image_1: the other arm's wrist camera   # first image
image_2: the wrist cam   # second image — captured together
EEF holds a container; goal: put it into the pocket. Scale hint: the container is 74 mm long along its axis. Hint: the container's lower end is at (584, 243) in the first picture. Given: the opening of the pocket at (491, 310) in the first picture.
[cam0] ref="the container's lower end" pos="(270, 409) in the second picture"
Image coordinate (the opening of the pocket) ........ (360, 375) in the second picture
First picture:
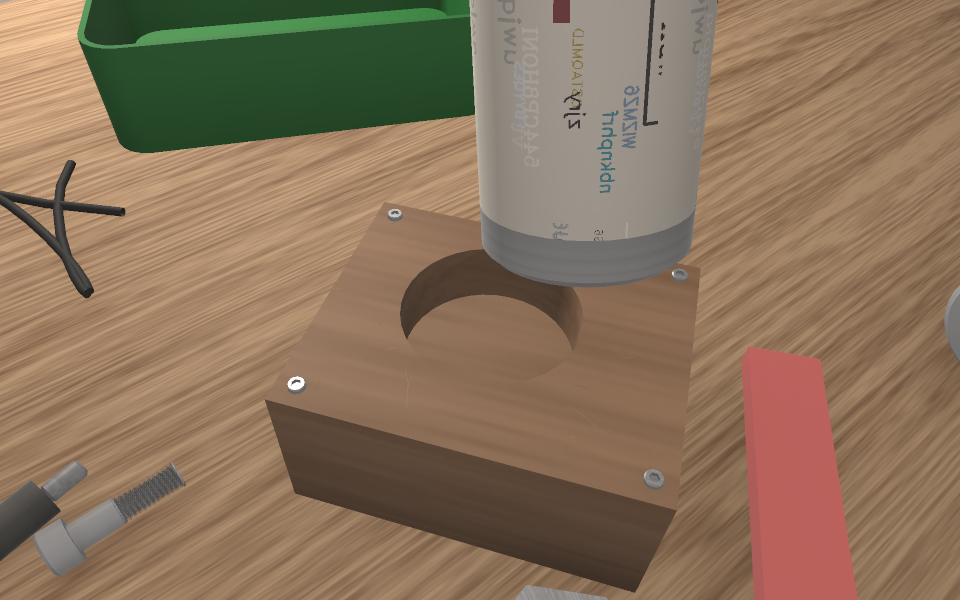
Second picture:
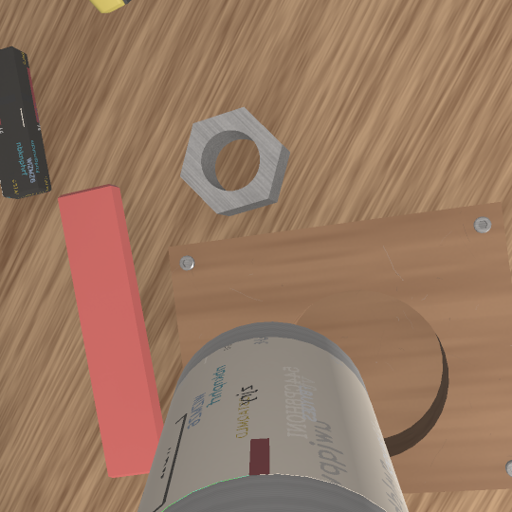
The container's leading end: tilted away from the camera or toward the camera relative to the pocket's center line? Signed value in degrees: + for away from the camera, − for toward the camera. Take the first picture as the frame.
-17

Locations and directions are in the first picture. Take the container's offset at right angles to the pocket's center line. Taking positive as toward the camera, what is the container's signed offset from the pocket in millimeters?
+2.1 mm

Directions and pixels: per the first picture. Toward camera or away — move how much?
2.1 mm away from the camera.
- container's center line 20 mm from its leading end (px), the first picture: (586, 157)
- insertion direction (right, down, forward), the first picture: [-0.03, 0.68, 0.73]
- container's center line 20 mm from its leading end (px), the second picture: (271, 457)
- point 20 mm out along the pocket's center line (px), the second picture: (356, 392)
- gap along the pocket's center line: 28.5 mm
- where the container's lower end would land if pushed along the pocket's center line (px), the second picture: (289, 383)
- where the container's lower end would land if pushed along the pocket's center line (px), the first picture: (568, 326)

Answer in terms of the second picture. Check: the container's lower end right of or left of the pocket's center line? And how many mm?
left, 20.0 mm

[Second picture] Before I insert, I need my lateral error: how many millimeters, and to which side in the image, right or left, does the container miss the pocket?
20.0 mm, left

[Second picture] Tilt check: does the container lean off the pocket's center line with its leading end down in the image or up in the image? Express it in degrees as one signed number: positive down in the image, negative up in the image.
-14

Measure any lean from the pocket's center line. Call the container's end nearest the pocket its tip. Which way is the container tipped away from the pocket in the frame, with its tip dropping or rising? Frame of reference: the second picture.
rising
